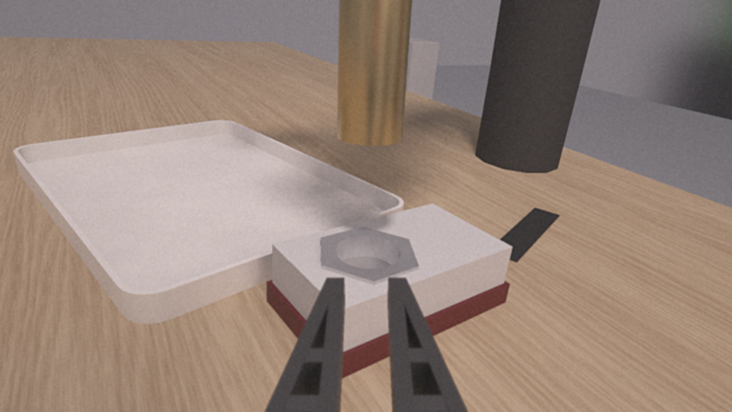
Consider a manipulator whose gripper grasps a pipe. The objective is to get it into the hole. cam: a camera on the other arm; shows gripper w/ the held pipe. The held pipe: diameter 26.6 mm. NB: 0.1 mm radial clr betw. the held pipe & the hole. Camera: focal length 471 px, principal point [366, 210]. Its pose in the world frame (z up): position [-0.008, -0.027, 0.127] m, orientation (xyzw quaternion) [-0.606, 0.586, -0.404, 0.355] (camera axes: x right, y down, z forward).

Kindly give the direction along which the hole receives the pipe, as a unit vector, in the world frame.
[0.00, 0.00, -1.00]
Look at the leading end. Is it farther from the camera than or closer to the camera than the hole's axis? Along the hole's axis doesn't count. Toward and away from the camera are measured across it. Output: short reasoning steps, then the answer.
Leading end at [369, 136], hole at [367, 251]
Gap along the axis ≈ 43.0 mm
Pushed straight in, it lands at [362, 230]
Its miss has a component of 19.9 px farther from the camera
Scale that way ≈ 1.12 px/mm
Offset = 19.9 / 1.12 = 17.8 mm
=> Farther
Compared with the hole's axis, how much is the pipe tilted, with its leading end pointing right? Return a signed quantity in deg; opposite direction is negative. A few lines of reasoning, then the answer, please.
Leading end at [369, 136]
30 mm back along its center line: [373, 59]
If it were straight, that would be at [375, 59]
The difference has a component of 2.8 px left
At about 2.64 px/mm, that's 2.8 / 2.64 = 1.1 mm
Its tail end leans asin(1.1 / 30) = 2° that way, so its leading end points right
=> 2
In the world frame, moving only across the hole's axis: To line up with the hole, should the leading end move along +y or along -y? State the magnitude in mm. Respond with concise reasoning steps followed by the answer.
Move right ≈ 3.1 mm, along [-0.05, -1.00, 0.00]
Move farther from the camera ≈ -17.7 mm, along [1.00, -0.05, 0.00]
y: 3.1 × -1.0 + -17.7 × -0.05 = -2.2 mm
=> 2.2 mm -y
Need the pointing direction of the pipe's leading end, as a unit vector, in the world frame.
[-0.02, -0.03, -1.00]
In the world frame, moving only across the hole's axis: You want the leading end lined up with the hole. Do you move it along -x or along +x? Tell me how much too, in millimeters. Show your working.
Move right ≈ 3.1 mm, along [-0.05, -1.00, 0.00]
Move farther from the camera ≈ -17.7 mm, along [1.00, -0.05, 0.00]
x: 3.1 × -0.05 + -17.7 × 1.0 = -17.9 mm
=> 17.9 mm -x
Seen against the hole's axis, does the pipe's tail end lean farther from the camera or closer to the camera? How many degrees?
1 degree farther
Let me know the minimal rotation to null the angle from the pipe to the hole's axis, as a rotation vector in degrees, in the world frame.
[2, -1, 0]
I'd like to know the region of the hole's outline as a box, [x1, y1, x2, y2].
[335, 235, 400, 268]
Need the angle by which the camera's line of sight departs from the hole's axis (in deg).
60
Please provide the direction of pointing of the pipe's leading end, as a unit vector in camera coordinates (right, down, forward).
[-0.04, 0.91, 0.40]
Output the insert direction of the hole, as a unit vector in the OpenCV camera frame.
[-0.07, 0.90, 0.42]
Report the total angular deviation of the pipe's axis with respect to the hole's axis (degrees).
2
